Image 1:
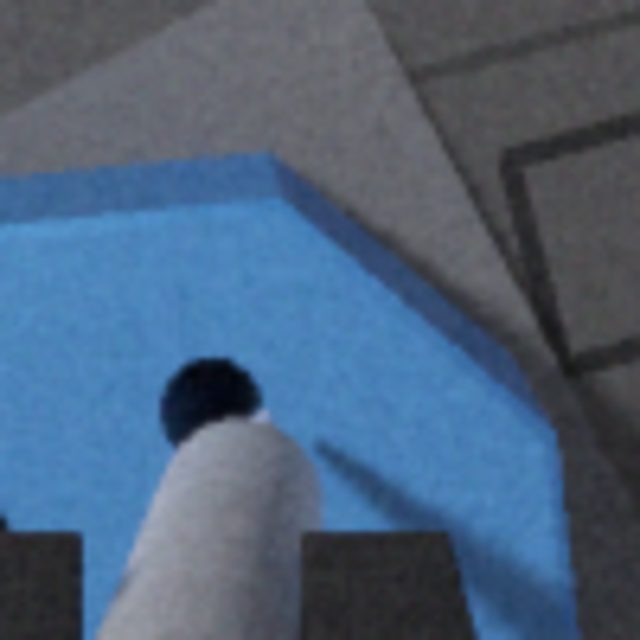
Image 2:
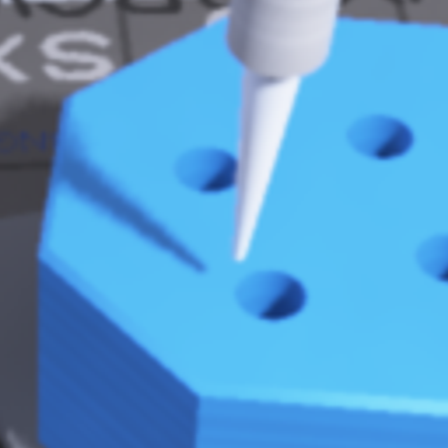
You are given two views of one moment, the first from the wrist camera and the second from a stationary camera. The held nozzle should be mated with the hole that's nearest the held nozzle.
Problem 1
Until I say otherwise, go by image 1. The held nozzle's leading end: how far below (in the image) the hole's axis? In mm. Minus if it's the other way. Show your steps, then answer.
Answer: Leading end at (264, 419), hole at (211, 410)
Gap along the axis ≈ 5.2 mm
Pushed straight in, it lands at (262, 403)
Its miss has a component of 7.6 px toward the top of the picture
Scale that way ≈ 15.34 px/mm
Offset = 7.6 / 15.34 = 0.5 mm
Answer: -0.5
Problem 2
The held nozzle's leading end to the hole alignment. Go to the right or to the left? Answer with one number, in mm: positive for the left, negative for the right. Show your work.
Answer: Leading end at (264, 419), hole at (211, 410)
Gap along the axis ≈ 5.2 mm
Pushed straight in, it lands at (262, 403)
Its miss has a component of 51.0 px to the right
Scale that way ≈ 14.69 px/mm
Offset = 51.0 / 14.69 = 3.5 mm
Answer: 3.5
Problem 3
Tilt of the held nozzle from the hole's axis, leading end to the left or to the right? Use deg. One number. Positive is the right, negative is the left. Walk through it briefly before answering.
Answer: Leading end at (264, 419)
50 mm back along its center line: (217, 595)
If it were straight, that would be at (289, 635)
The difference has a component of 72.2 px to the left
At about 20.36 px/mm, that's 72.2 / 20.36 = 3.5 mm
Its tail end leans asin(3.5 / 50) = 4° that way, so its leading end points to the right
Answer: 4
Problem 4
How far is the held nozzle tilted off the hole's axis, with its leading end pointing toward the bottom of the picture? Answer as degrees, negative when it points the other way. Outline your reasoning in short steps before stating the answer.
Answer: Leading end at (264, 419)
50 mm back along its center line: (217, 595)
If it were straight, that would be at (289, 635)
The difference has a component of 38.7 px toward the top of the picture
At about 21.5 px/mm, that's 38.7 / 21.5 = 1.8 mm
Its tail end leans asin(1.8 / 50) = 2° that way, so its leading end points toward the bottom of the picture
Answer: 2
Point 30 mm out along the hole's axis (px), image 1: (215, 519)
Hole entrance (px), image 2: (271, 295)
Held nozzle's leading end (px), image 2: (238, 255)
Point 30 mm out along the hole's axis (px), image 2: (292, 61)
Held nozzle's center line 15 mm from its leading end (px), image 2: (258, 146)
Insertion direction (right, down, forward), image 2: [-0.04, 0.73, 0.69]
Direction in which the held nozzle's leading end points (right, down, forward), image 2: [-0.11, 0.69, 0.72]
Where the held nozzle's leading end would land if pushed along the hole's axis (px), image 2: (235, 293)
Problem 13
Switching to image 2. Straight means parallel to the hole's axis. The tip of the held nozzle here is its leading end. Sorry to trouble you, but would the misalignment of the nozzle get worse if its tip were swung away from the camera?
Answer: Yes
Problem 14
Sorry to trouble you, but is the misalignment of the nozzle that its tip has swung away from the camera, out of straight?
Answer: Yes
